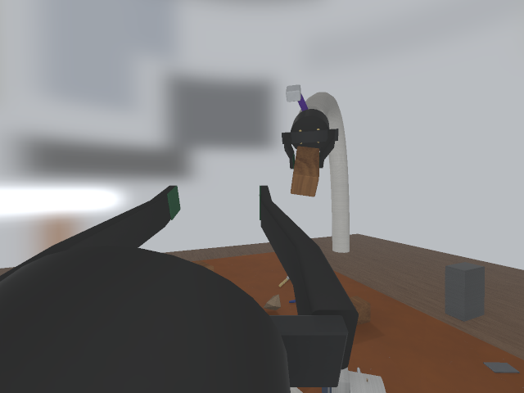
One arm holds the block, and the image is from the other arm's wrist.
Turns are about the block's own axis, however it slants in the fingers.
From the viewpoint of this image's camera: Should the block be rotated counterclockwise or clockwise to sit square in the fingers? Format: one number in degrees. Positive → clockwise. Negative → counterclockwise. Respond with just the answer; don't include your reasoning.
-11
